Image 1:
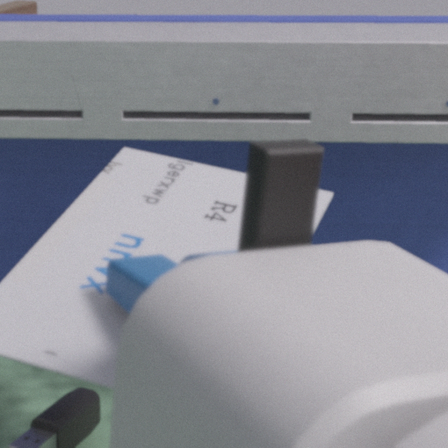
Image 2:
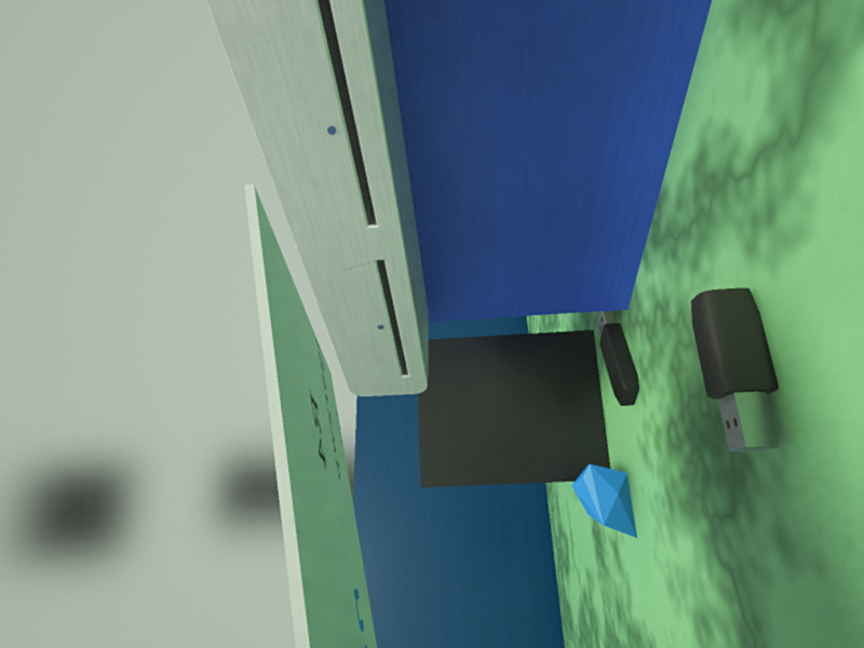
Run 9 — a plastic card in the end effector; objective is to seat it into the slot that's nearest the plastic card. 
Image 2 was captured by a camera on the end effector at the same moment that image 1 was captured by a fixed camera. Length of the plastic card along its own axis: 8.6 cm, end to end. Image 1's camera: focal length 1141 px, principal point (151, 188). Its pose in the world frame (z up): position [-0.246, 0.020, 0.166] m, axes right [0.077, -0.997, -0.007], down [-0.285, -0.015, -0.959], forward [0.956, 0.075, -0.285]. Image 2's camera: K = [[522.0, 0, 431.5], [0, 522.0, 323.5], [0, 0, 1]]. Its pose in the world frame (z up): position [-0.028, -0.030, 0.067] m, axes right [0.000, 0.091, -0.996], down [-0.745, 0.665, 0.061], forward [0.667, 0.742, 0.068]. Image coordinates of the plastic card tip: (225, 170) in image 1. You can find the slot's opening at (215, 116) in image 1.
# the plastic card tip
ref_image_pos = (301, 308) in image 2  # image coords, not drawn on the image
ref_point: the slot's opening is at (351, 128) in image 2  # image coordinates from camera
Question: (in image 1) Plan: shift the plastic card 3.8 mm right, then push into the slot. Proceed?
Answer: Not yet. That move goes the wrong way. Swing the plastic card's tail end 18 degrees right and 12 degrees up in the image, pivoting on its tip. Twist it 5 degrees counterclockwise, as seen from its tail end. Move the plastic card 3.8 mm left. Then slide it straight in.
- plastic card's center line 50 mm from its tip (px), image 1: (149, 276)
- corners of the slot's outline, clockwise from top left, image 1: (122, 111), (309, 113), (309, 120), (123, 118)
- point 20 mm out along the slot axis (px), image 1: (214, 132)
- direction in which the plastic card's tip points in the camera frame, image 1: [0.37, -0.46, 0.81]
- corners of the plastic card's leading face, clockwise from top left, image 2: (248, 192), (257, 191), (330, 369), (325, 370)
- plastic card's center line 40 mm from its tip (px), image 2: (347, 616)
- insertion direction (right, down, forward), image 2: [0.00, -0.74, 0.67]
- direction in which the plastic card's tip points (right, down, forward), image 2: [-0.23, -0.88, 0.41]
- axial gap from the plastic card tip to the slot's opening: 60.0 mm
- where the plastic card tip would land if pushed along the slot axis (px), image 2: (346, 111)
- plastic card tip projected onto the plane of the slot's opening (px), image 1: (228, 115)
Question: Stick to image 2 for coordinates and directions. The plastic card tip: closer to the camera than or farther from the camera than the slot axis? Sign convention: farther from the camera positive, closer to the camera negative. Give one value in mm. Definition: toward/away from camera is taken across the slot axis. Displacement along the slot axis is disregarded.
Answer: -3.5
